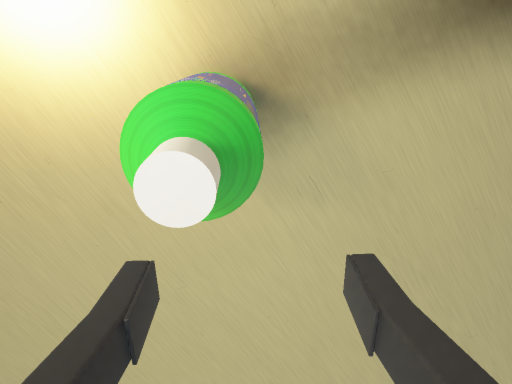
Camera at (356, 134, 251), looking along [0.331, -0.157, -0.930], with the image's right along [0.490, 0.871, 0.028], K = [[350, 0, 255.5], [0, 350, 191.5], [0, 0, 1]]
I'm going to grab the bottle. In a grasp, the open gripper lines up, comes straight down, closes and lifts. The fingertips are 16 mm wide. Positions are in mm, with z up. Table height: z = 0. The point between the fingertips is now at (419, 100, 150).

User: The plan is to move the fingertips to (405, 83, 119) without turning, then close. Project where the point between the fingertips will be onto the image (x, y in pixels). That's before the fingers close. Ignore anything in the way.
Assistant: (197, 227)

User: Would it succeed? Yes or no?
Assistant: No

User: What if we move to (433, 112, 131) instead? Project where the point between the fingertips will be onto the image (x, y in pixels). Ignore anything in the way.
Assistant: (293, 263)

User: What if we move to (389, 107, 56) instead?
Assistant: (233, 133)

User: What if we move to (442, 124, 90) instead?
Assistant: (311, 220)

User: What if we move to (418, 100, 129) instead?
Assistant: (250, 245)

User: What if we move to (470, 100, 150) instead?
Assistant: (316, 372)

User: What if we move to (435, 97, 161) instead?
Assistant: (268, 336)

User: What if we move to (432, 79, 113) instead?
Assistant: (225, 270)

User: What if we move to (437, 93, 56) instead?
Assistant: (253, 213)
